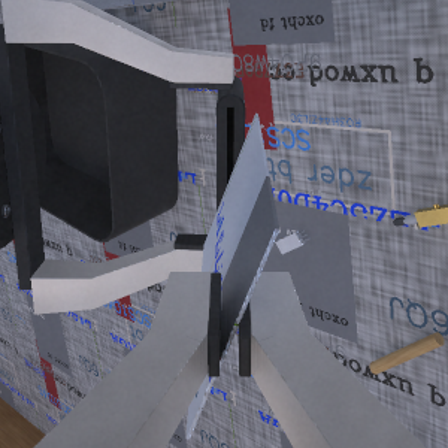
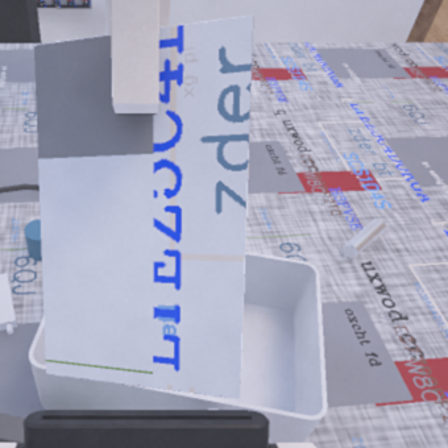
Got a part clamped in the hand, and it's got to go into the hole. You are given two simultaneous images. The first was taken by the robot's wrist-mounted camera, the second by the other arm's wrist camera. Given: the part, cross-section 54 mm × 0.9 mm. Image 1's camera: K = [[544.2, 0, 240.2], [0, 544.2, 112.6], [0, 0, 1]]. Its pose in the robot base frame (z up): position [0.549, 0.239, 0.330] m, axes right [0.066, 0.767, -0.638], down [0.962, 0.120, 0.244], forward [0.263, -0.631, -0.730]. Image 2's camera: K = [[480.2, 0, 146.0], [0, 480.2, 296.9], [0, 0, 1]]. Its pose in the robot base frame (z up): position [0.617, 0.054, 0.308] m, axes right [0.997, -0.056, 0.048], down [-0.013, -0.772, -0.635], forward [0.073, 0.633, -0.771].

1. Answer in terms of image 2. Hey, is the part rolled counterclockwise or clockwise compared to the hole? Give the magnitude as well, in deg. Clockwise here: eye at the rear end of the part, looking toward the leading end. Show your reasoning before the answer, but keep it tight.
Across its leading end, its midline runs from (51, 374) to (234, 397)
Matched to the hole, that would run from (38, 385) to (234, 385)
So it's rolled about 20° clockwise
Final answer: 20° clockwise

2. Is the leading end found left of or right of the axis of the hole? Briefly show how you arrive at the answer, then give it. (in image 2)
Leading end at (136, 385), hole at (146, 417)
Gap along the axis ≈ 8.8 mm
Pushed straight in, it lands at (136, 417)
Its miss has a component of 9.6 px left
Scale that way ≈ 3.77 px/mm
Offset = 9.6 / 3.77 = 2.5 mm
Final answer: Left

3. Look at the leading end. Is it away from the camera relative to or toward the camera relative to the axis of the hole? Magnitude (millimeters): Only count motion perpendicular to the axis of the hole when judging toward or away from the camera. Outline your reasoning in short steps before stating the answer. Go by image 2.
Image 2: leading end at (136, 385), hole at (146, 417)
Image 1: leading end at (230, 181), hole at (230, 178)
Let g be the gap along the axis, d the offset away from image 2's camera, and s the offset to the right in image 2
s ≈ -2.6 mm
In image 2 it looks 8.1 mm out along the axis: 0.92 g + 0.4 d = 8.1
In image 1 it looks 0.0 mm across the axis (right is positive): 1.0 d + 0.01 s = 0.0
Solving: g = 8.8 mm, d = 0.0 mm
Final answer: 0.0 mm

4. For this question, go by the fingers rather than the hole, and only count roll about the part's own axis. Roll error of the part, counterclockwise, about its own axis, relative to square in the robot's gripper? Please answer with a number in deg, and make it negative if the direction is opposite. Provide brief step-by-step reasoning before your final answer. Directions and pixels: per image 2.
Across its leading end, its midline runs from (51, 374) to (234, 397)
Square in the fingers, that would run from (38, 385) to (234, 385)
So it's rolled about 20° clockwise
Final answer: -20
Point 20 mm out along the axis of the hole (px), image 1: (230, 201)
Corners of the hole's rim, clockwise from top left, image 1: (226, 107), (233, 107), (233, 245), (226, 245)
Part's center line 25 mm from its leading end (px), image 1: (230, 211)
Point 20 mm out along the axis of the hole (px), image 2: (146, 344)
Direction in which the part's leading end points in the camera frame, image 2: [0.00, 0.99, 0.17]
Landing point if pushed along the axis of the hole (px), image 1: (230, 172)
